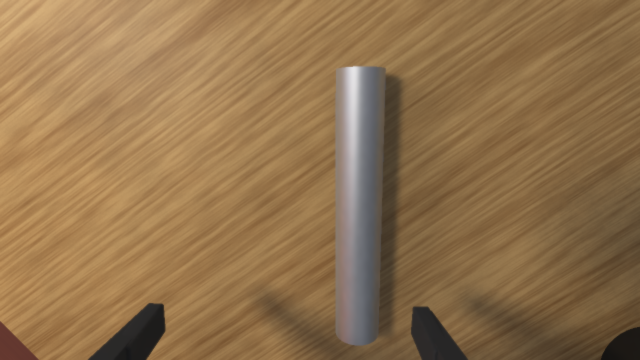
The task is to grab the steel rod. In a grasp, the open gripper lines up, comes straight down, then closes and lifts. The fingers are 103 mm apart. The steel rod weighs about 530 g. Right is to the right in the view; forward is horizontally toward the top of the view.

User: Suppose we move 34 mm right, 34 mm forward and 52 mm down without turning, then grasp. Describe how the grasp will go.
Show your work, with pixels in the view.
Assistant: Open fingertips: [262, 205] and [452, 208]
Their height above the table: 9 mm
Way in: clear.
The fingers overlap it by 15 mm from their tips.
Width at the pads: 24 mm
Once gripped, the pads press on it head-on.
Weight: about 530 g
Center of mass: [358, 210], 1 mm horizontally from the middle of where it's gripped
The pads can hold that.
Answer: It's held firmly, and lifts cleanly.
